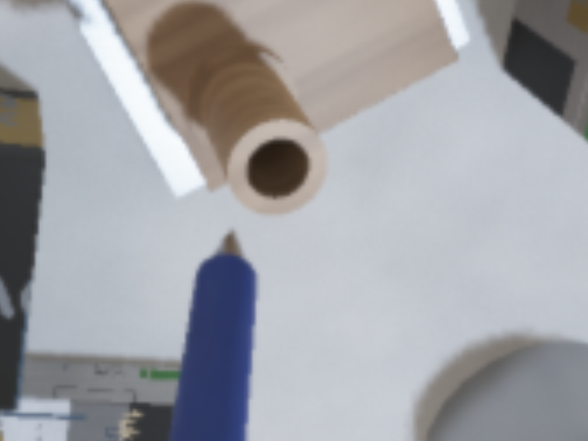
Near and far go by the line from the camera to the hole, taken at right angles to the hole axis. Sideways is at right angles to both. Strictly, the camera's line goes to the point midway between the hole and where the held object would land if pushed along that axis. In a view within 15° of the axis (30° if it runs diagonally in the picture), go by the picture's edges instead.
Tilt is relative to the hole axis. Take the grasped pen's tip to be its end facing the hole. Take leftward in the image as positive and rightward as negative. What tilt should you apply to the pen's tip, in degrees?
13.2°

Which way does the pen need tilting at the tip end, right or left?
Left

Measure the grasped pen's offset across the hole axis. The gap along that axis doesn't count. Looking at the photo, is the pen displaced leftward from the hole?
Yes

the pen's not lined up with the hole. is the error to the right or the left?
to the left

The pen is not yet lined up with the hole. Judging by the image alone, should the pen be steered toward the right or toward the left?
Toward the right

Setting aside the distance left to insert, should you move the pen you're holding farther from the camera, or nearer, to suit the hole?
Nearer
